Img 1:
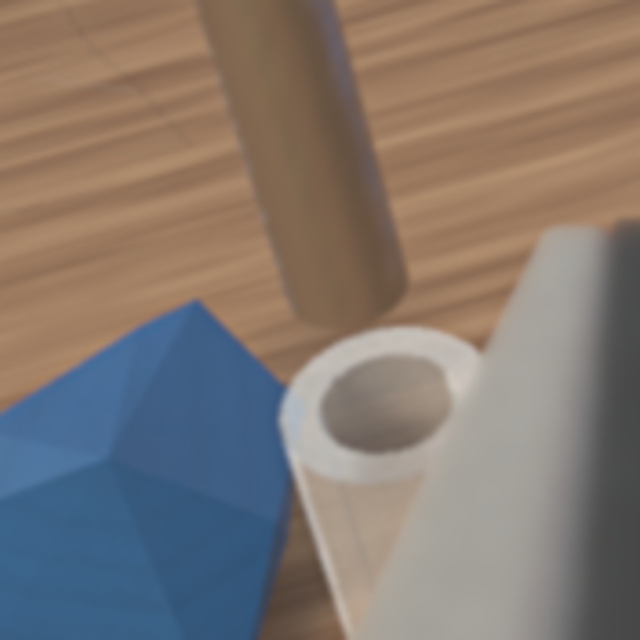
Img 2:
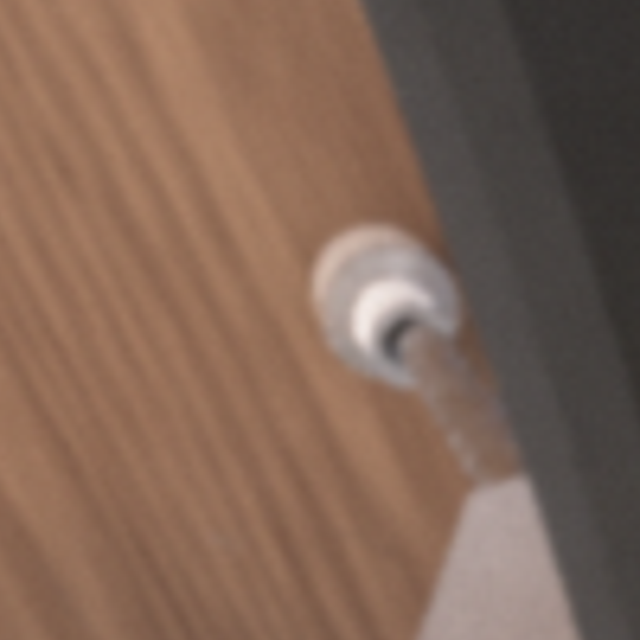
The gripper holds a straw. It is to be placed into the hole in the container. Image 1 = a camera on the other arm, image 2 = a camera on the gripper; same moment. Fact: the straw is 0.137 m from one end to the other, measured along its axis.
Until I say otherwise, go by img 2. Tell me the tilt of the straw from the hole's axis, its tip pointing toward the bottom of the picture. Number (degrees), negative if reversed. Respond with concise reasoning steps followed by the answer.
Tip at (424, 348)
50 mm back along its center line: (464, 406)
If it were straight, that would be at (463, 408)
The difference has a component of 2.7 px toward the top of the picture
At about 6.92 px/mm, that's 2.7 / 6.92 = 0.4 mm
Its back end leans asin(0.4 / 50) = 0° that way
Final answer: 0

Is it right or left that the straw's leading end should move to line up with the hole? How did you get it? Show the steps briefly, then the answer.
Tip at (424, 348), hole at (409, 344)
Gap along the axis ≈ 10.3 mm
Pushed straight in, it lands at (418, 338)
Its miss has a component of 8.0 px right
Scale that way ≈ 5.53 px/mm
Offset = 8.0 / 5.53 = 1.4 mm
Final answer: left

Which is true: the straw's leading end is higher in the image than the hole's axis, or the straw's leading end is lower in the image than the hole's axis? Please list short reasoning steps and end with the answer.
Tip at (424, 348), hole at (409, 344)
Gap along the axis ≈ 10.3 mm
Pushed straight in, it lands at (418, 338)
Its miss has a component of 6.2 px toward the top of the picture
Scale that way ≈ 5.47 px/mm
Offset = 6.2 / 5.47 = 1.1 mm
Final answer: higher
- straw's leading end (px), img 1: (348, 286)
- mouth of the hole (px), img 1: (387, 403)
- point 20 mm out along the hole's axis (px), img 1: (330, 198)
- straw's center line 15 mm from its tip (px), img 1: (301, 123)
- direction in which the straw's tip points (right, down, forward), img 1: [0.09, 0.67, 0.74]
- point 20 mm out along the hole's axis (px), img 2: (422, 364)
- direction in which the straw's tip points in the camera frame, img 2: [-0.01, -0.31, 0.95]
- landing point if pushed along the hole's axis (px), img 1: (377, 388)
